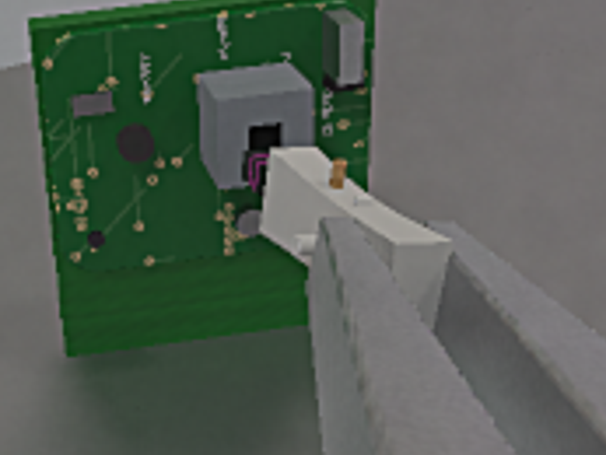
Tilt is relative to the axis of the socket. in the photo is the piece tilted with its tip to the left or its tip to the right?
left
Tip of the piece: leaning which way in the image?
Left
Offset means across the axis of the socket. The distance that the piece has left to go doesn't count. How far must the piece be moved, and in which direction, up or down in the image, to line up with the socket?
2.8 mm up
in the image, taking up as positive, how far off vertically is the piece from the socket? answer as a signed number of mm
-2.8 mm
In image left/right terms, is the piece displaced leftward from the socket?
Yes
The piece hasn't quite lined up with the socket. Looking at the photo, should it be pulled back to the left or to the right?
It should be pulled back to the right.
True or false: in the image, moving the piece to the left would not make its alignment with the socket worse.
False
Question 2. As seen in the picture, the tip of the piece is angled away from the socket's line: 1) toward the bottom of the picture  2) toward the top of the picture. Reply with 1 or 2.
1
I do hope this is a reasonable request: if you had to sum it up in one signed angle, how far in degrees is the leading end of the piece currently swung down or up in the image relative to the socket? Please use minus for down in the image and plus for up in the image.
-4°
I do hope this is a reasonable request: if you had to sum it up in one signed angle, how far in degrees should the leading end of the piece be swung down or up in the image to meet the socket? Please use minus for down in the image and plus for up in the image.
+4°
